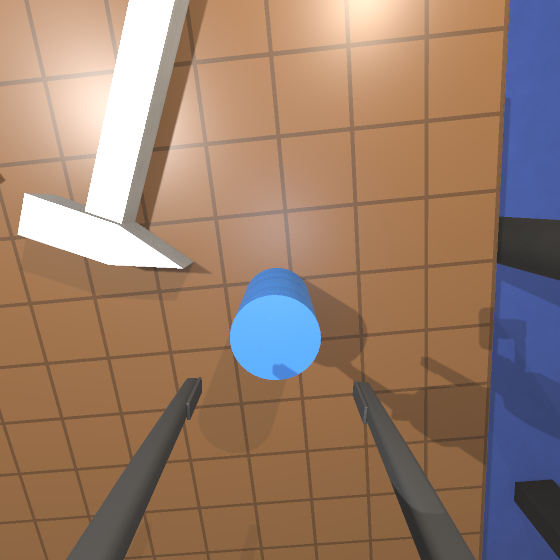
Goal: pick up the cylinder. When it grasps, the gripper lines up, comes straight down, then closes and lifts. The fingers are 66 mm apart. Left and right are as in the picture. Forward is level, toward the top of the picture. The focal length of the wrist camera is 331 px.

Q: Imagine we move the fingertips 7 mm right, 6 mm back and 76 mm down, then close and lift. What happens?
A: A finger hits the cylinder on the way in.

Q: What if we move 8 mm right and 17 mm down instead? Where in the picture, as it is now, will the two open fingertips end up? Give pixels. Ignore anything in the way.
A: [226, 366] and [362, 369]

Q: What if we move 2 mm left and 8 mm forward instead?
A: [196, 366] and [348, 370]

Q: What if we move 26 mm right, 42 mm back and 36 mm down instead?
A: [266, 417] and [381, 420]

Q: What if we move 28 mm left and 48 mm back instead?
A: [148, 477] and [288, 480]

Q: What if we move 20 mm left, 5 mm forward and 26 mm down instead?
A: [173, 348] and [303, 351]

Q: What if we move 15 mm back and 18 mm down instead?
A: [212, 392] and [343, 394]

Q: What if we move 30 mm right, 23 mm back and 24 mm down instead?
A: [271, 399] and [397, 402]

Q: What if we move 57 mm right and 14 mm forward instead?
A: [334, 355] and [489, 358]
